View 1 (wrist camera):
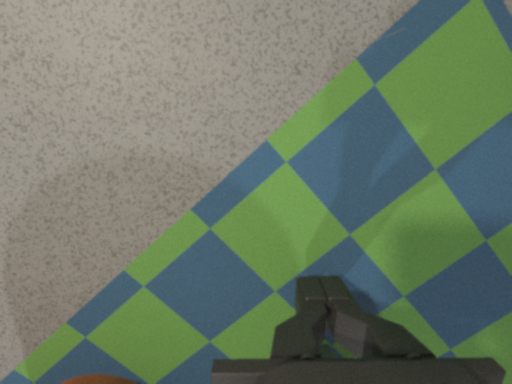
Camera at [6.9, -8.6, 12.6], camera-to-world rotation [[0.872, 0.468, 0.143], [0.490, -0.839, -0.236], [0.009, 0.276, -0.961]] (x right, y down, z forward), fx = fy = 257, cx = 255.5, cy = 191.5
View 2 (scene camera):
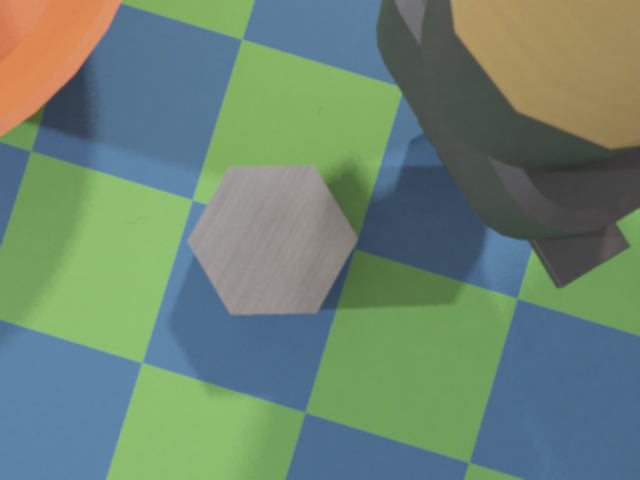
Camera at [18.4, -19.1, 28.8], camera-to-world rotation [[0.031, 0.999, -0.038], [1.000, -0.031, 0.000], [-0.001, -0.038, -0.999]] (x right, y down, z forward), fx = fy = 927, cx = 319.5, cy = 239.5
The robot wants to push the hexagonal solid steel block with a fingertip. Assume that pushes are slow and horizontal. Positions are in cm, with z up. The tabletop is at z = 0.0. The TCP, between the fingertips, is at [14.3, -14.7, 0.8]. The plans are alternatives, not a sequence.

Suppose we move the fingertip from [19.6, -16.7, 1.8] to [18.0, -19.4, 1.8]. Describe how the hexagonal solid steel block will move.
It slides along with almost no turn.

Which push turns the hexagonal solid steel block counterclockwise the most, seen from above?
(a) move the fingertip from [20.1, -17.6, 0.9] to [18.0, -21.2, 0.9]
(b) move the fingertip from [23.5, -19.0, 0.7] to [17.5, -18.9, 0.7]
(b)

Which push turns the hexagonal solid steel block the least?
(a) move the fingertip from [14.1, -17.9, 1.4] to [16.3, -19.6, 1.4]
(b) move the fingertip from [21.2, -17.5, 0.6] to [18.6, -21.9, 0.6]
(a)

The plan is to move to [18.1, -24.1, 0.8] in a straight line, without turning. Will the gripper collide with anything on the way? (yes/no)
yes

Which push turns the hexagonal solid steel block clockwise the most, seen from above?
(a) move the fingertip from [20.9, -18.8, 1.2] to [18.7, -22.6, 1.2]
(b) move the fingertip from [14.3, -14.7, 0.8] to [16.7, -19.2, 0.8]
(a)
